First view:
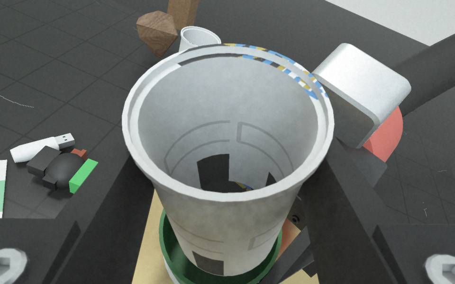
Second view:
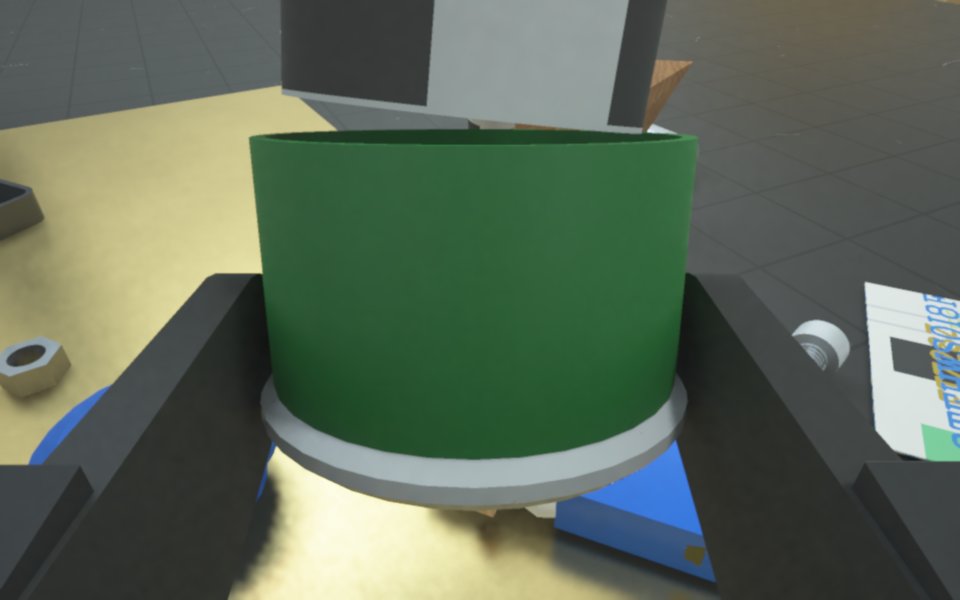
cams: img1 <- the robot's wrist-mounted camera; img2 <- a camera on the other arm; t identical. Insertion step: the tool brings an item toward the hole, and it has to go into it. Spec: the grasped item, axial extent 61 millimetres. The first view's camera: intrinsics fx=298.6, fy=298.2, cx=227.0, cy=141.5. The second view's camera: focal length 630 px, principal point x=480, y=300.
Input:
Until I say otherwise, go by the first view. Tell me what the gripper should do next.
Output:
Tilt the item's rear end 4.4° right and 4.0° towards the camera, pivoting on its tip. Then push it straight in.
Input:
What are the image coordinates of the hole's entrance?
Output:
x=221, y=225
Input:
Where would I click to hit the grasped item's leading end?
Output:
x=226, y=223
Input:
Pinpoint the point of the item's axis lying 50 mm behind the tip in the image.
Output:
x=227, y=140
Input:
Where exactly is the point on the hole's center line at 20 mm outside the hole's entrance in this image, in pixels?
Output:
x=224, y=207
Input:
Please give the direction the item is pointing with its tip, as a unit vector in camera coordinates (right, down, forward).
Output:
[-0.01, 0.60, 0.80]
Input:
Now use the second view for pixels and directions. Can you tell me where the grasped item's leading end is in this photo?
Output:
x=464, y=112
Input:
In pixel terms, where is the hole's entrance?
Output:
x=474, y=134
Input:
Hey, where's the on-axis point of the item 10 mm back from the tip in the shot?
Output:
x=473, y=7
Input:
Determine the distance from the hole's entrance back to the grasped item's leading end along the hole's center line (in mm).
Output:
2.2 mm
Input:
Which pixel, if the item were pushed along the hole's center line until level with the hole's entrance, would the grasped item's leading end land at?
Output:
x=464, y=135
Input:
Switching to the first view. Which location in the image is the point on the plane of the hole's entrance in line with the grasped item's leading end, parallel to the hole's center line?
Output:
x=226, y=225
